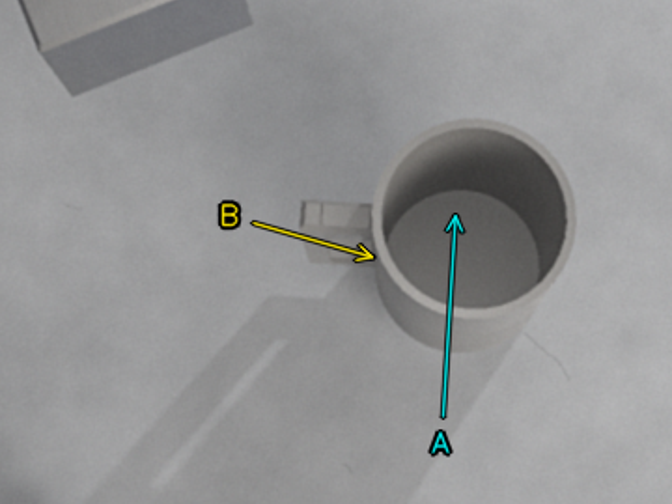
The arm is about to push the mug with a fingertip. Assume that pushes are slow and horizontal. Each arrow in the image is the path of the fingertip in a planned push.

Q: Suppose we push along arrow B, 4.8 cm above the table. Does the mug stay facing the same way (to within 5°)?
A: No
